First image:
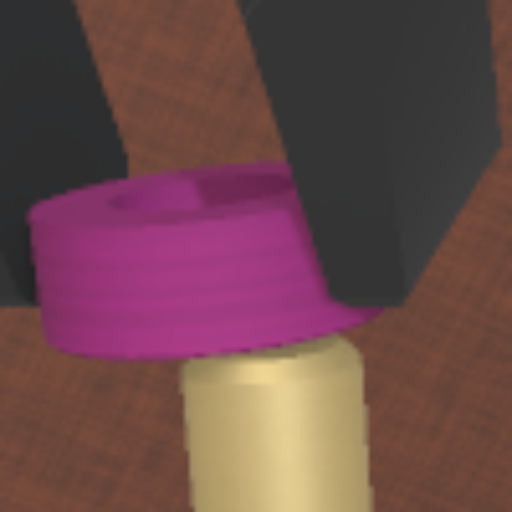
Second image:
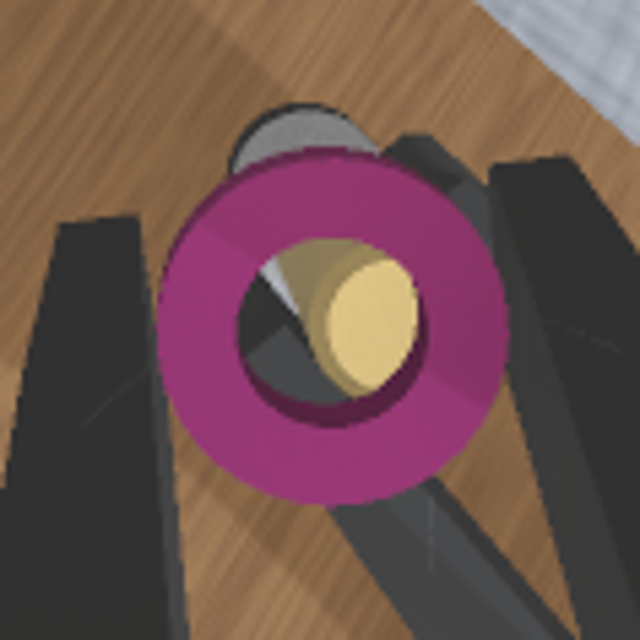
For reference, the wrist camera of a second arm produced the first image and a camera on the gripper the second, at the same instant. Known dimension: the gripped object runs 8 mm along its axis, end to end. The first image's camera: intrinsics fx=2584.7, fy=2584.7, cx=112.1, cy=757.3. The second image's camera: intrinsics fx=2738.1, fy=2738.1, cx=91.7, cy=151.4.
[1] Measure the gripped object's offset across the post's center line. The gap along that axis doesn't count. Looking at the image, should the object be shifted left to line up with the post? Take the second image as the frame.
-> No
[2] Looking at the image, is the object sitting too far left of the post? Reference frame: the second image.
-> Yes
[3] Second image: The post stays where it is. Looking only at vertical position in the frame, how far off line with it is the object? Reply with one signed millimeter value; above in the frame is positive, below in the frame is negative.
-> +1.1 mm
